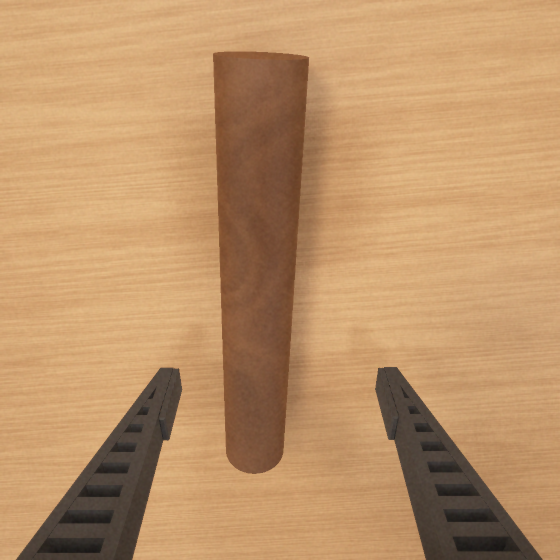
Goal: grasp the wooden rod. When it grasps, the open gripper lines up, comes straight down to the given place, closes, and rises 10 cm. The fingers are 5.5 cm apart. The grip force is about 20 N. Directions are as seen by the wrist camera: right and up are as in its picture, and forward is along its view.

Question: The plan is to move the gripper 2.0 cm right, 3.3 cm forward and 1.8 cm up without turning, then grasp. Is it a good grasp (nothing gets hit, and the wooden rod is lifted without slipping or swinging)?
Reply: No.

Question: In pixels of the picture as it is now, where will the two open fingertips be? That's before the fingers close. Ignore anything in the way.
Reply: (257, 308) and (412, 308)
